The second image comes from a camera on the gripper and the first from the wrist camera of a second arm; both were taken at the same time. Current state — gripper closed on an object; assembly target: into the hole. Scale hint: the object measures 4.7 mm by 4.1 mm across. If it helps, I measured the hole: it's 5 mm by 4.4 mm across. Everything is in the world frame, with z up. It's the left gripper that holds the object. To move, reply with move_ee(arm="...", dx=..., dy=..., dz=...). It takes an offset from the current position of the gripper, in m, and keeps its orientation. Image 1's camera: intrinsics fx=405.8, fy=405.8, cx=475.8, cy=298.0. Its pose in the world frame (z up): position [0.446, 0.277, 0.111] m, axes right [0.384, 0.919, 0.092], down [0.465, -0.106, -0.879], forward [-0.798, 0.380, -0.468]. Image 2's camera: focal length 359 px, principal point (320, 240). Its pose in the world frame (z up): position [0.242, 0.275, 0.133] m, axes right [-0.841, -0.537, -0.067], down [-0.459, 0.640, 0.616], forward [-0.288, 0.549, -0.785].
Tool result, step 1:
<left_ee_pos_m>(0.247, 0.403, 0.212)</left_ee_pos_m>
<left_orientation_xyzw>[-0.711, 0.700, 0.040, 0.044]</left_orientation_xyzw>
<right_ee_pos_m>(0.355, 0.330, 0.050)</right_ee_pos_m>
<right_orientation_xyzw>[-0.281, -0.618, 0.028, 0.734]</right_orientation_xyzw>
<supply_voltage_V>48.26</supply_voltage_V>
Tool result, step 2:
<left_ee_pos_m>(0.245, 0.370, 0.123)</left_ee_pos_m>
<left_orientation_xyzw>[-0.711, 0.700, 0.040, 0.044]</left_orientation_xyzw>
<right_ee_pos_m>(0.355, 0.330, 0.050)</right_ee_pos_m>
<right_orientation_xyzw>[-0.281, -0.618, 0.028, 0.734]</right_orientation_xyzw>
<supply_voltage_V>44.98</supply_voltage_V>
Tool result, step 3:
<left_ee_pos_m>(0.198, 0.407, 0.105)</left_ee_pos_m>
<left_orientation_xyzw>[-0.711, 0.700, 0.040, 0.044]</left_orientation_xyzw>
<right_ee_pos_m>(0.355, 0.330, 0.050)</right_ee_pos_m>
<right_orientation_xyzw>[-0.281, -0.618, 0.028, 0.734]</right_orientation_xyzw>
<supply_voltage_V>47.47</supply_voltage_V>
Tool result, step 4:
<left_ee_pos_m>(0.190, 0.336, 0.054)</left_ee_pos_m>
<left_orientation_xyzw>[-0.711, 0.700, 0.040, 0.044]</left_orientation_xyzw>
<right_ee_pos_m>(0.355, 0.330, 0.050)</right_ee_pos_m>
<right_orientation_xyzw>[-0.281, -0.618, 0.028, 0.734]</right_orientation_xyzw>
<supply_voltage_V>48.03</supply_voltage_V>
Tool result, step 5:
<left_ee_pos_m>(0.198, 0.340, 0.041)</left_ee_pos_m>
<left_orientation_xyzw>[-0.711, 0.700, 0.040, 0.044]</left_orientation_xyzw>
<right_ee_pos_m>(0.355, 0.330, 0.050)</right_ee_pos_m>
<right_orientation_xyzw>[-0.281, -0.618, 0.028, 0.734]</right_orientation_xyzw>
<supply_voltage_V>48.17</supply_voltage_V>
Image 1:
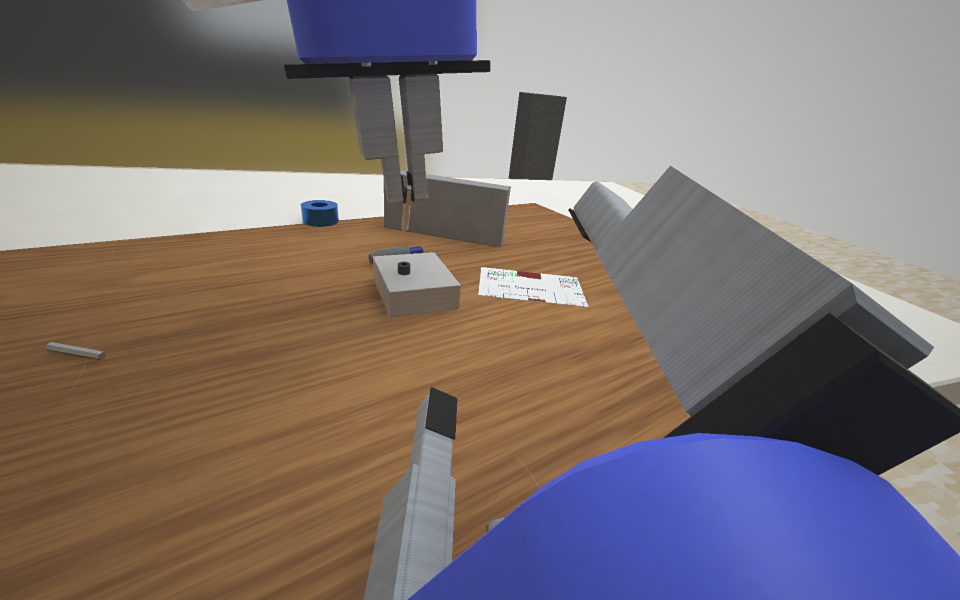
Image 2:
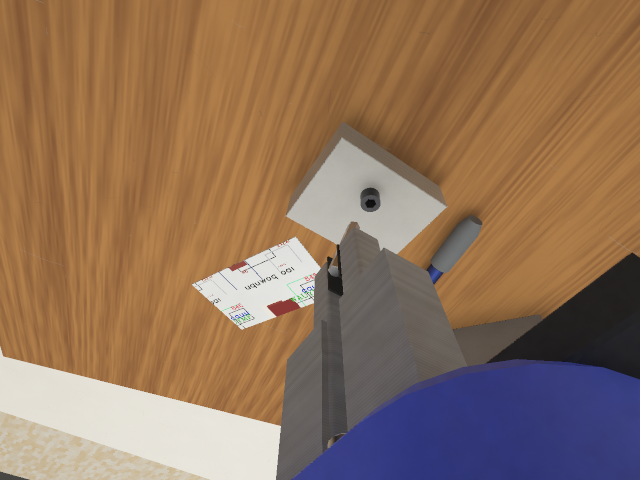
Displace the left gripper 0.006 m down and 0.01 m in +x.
move_ee(arm="left", dx=0.010, dy=0.000, dz=-0.006)
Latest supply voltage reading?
48.17 V
